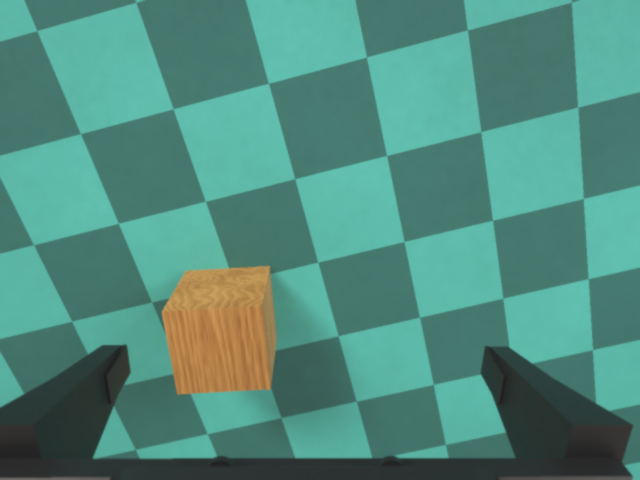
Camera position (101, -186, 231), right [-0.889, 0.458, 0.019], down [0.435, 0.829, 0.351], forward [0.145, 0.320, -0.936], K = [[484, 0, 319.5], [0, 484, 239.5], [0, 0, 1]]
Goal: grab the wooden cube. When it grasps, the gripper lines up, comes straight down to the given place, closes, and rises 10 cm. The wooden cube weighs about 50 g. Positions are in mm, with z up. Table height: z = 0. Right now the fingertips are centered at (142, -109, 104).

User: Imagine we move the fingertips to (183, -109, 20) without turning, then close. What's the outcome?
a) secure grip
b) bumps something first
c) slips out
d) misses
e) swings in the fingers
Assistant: a

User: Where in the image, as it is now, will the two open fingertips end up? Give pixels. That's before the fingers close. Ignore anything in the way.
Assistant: (120, 291) and (346, 293)

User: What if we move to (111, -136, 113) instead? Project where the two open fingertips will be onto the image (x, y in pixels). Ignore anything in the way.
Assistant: (157, 253) and (567, 257)

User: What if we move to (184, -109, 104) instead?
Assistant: (19, 410) and (361, 411)

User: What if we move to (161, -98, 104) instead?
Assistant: (101, 408) and (440, 408)

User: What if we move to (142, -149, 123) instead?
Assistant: (7, 281) and (451, 284)

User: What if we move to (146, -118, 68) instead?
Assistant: (141, 287) and (433, 289)

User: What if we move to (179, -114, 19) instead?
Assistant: (121, 278) and (348, 280)
